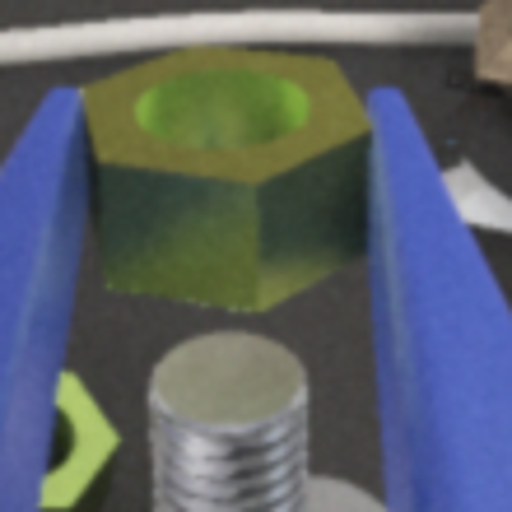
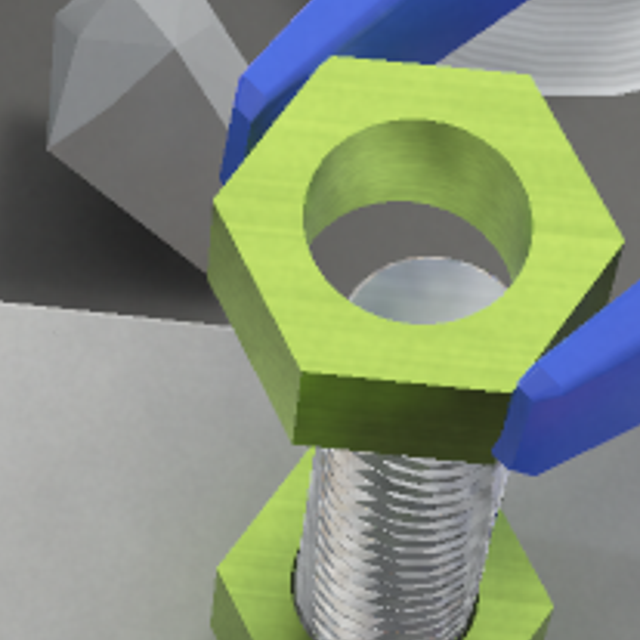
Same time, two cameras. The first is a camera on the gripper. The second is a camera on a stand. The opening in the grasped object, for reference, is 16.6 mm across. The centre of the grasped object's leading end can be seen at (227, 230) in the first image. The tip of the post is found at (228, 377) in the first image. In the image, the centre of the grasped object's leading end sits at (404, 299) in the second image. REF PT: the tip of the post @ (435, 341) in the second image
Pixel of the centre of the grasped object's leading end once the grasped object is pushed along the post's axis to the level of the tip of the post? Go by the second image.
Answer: (388, 380)
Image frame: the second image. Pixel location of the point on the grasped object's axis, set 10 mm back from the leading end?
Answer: (413, 241)
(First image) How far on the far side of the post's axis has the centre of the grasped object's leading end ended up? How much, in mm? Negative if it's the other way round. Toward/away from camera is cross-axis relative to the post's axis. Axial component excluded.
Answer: 5.1
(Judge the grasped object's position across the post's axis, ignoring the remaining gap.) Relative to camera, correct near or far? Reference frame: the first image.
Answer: Near
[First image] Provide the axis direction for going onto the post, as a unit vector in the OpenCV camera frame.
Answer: [0.00, 0.90, 0.43]
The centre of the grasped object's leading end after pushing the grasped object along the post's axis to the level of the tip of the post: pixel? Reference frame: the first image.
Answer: (229, 345)
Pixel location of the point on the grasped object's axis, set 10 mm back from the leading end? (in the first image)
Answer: (224, 141)
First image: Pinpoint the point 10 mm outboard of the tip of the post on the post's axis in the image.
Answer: (227, 294)
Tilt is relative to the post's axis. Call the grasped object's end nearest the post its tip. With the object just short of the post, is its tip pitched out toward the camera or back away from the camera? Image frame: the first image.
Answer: Out toward the camera
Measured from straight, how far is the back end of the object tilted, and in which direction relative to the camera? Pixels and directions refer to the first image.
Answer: 2°, away from the camera
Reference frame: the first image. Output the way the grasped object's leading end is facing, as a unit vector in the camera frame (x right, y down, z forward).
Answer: [0.01, 0.92, 0.40]
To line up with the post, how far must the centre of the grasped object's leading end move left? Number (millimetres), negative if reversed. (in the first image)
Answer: 0.1
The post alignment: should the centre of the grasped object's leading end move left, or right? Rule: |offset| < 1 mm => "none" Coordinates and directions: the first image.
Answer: none
